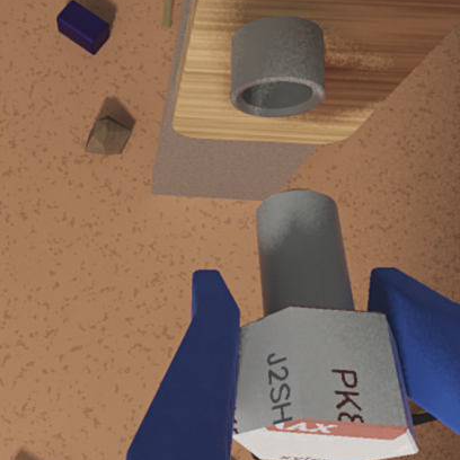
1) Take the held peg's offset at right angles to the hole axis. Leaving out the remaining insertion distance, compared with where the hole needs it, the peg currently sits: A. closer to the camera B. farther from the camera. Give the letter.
A
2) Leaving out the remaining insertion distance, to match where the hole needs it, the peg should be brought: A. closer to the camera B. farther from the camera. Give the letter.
B
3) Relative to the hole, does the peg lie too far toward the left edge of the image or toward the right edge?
It lies too far toward the right edge.
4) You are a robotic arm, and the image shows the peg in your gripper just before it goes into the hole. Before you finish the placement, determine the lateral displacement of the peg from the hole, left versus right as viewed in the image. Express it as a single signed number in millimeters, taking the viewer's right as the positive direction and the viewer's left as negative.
+4 mm
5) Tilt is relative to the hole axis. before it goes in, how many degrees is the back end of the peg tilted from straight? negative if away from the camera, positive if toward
+17°
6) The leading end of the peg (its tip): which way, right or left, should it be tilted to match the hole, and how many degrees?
Right, 5°
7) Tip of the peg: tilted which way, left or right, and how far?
5° to the left
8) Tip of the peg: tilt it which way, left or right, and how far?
5° to the right
